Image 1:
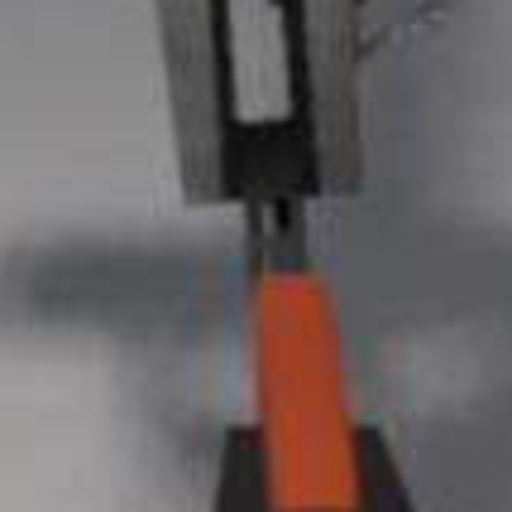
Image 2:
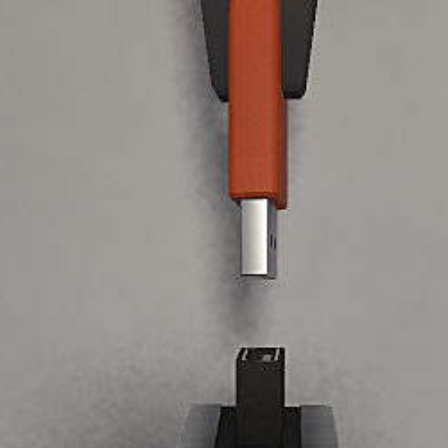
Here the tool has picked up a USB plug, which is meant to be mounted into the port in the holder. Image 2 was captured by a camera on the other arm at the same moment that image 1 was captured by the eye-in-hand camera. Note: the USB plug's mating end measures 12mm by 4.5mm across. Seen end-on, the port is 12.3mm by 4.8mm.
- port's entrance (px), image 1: (276, 242)
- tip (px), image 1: (282, 276)
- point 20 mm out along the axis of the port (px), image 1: (285, 320)
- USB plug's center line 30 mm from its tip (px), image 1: (301, 449)
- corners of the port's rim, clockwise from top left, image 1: (254, 197), (292, 194), (299, 286), (261, 289)
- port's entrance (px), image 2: (261, 354)
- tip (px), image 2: (259, 277)
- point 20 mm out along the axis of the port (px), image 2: (260, 232)
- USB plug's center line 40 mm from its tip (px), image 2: (259, 34)
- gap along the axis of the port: 12.6 mm
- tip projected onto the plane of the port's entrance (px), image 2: (259, 355)
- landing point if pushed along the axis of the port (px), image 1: (277, 230)
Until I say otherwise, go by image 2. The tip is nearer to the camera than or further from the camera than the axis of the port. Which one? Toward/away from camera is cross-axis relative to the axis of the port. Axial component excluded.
nearer
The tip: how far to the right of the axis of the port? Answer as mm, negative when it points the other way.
-0.3
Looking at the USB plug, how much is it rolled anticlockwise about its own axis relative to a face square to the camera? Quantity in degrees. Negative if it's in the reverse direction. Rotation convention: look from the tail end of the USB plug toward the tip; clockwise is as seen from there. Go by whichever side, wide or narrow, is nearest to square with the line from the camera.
-7
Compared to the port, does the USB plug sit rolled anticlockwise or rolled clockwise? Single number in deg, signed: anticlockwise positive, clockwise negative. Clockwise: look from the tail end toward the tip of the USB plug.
-5
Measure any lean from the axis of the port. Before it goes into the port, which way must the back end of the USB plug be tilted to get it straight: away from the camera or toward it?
The back end must be tilted 6° toward the camera.
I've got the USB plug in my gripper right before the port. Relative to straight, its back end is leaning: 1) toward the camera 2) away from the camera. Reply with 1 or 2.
2
